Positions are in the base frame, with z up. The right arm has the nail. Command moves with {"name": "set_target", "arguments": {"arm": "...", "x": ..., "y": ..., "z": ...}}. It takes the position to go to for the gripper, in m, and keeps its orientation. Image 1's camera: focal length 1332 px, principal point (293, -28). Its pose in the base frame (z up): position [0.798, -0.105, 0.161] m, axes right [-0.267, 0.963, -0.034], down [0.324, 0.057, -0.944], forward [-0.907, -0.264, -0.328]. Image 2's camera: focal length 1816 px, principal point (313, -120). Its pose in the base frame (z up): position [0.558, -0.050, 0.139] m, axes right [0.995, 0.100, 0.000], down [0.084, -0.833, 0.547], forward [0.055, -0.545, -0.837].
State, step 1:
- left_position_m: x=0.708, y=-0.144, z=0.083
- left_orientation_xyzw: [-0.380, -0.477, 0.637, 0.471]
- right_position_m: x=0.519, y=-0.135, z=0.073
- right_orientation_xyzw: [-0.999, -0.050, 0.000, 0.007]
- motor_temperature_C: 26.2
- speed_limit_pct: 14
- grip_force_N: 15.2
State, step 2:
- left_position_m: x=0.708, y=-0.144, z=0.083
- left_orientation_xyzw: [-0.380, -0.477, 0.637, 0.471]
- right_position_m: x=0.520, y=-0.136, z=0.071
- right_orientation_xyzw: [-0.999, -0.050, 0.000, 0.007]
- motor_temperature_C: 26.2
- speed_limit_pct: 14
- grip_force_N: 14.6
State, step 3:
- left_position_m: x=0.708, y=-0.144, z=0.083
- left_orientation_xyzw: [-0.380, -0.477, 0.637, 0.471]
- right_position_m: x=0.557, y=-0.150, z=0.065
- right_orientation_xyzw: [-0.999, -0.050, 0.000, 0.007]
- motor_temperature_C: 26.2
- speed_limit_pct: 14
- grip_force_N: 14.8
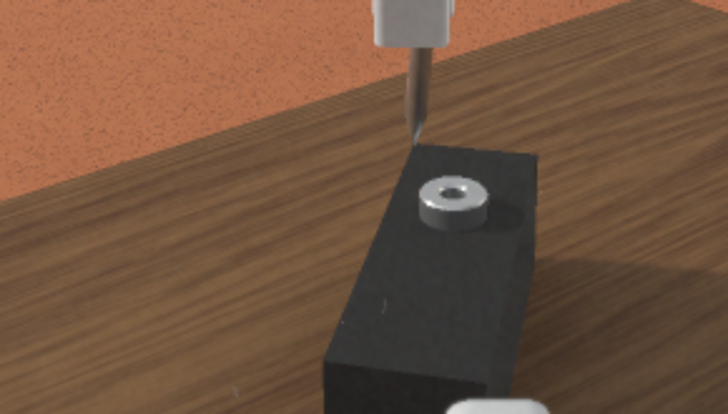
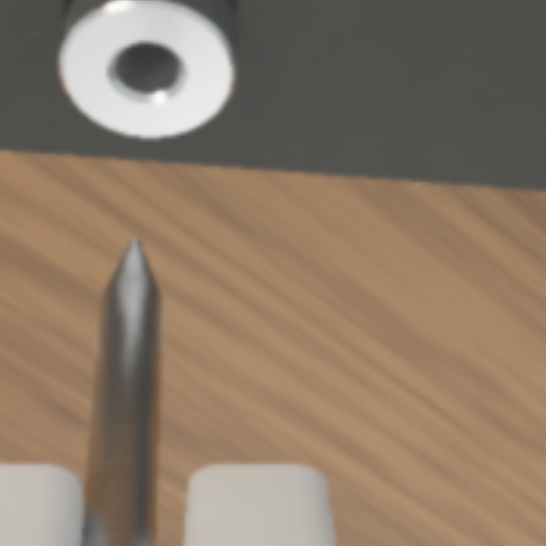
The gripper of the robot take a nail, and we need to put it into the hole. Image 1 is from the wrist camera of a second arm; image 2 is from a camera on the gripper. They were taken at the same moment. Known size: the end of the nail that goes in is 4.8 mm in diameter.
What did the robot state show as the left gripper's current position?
x=0.708, y=-0.144, z=0.083
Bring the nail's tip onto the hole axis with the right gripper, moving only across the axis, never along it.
{"name": "set_target", "arguments": {"arm": "right", "x": 0.557, "y": -0.142, "z": 0.065}}
